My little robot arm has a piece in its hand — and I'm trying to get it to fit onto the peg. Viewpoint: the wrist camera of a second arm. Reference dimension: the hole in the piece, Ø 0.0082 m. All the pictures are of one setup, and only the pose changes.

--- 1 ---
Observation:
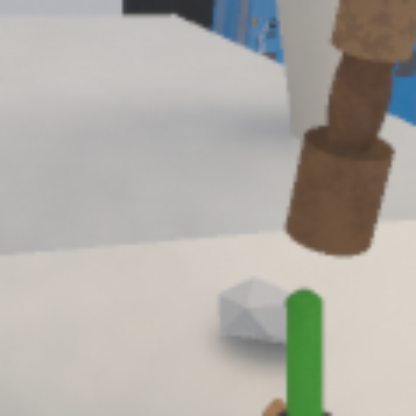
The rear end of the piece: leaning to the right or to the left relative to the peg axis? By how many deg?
right, 11°

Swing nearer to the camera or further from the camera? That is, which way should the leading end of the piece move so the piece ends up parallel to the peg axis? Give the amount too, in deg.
nearer, 8°

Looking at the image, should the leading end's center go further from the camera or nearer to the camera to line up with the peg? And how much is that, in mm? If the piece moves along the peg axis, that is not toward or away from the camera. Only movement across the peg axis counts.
nearer, 9.7 mm
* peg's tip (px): (304, 292)
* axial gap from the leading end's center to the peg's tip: 8.9 mm

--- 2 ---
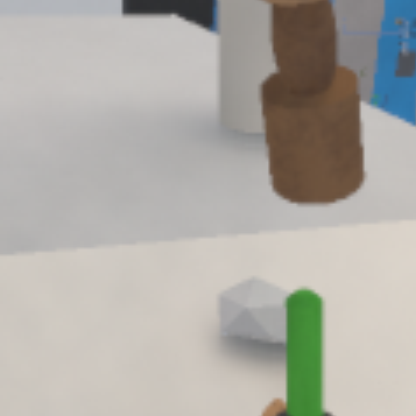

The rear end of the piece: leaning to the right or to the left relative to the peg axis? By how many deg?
left, 4°

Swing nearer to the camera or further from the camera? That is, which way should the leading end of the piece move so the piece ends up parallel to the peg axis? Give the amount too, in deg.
nearer, 18°

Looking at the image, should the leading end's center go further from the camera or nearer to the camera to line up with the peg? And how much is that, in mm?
further, 1.4 mm
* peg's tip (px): (304, 292)
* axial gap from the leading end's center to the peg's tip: 24.3 mm

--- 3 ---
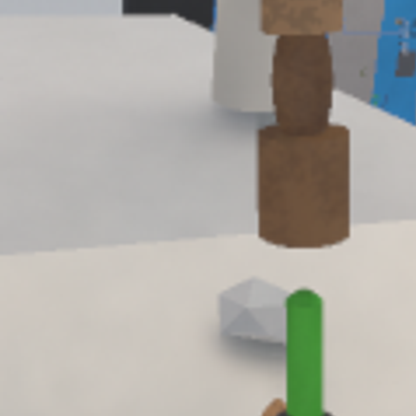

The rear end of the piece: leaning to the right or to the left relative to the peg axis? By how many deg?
0°

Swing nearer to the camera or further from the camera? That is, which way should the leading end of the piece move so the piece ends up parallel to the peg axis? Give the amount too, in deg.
0°

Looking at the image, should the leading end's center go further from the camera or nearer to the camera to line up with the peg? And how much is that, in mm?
0.0 mm
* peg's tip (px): (304, 292)
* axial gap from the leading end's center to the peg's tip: 12.5 mm

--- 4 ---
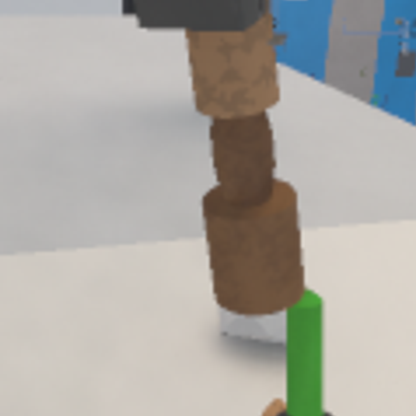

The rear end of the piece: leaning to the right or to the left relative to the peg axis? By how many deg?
left, 4°

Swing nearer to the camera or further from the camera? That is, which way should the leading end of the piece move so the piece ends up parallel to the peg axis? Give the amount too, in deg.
nearer, 11°

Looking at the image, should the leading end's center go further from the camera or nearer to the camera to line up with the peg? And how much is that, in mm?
further, 6.1 mm
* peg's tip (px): (304, 292)
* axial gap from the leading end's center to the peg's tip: 2.4 mm
